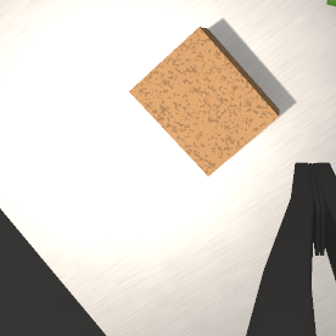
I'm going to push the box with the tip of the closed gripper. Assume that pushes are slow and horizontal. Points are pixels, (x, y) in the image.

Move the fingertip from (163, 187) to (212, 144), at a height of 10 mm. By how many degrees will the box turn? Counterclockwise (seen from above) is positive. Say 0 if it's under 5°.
16
